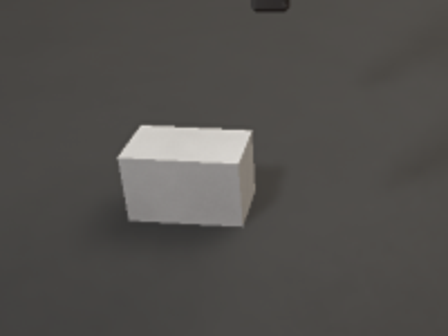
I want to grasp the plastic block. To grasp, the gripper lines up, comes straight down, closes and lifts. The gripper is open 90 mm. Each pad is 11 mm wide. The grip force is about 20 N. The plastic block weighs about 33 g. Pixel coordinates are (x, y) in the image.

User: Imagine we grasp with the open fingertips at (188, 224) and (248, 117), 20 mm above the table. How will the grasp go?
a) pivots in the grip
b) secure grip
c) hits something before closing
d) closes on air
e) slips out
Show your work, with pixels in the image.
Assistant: Way in: clear.
The fingers overlap it by 8 mm from their tips.
Width at the pads: 28 mm
Once gripped, the pads press on it head-on.
Weight: about 33 g
Center of mass: (191, 175), 13 mm horizontally from the middle of where it's gripped
The pads can hold that.
Answer: b
